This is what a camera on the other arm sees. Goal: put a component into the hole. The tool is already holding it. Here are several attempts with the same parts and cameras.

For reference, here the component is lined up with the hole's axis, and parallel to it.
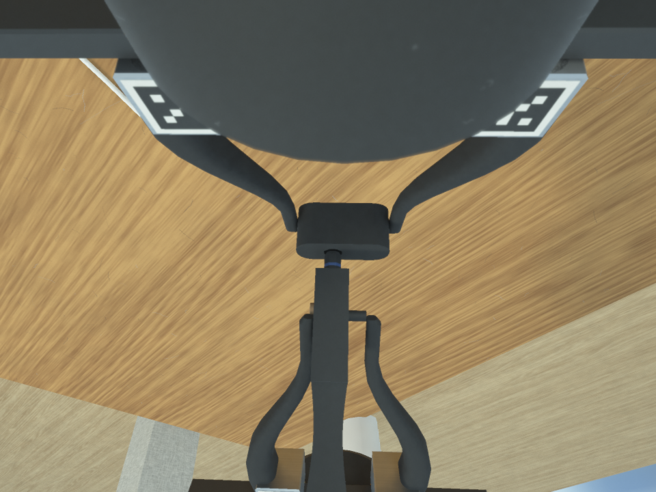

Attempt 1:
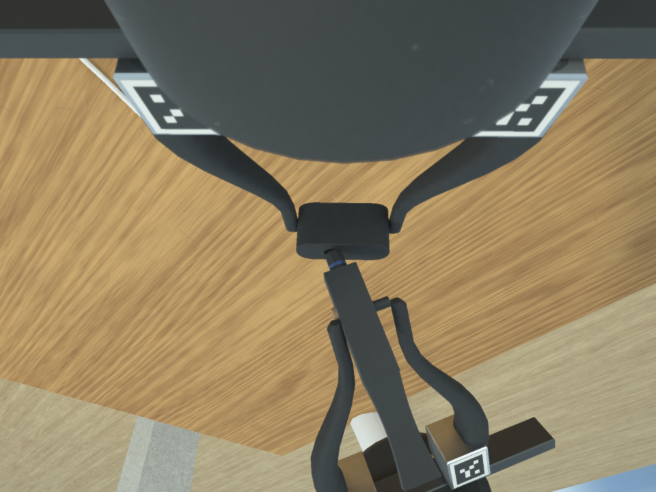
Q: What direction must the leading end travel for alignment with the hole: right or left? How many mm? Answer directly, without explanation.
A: 0 mm

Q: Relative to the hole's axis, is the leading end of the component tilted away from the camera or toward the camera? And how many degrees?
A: Toward, 1°

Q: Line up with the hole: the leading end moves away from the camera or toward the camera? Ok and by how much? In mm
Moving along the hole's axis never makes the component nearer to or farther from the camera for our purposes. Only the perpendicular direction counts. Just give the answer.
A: Away, 4 mm
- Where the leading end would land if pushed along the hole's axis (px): (332, 247)
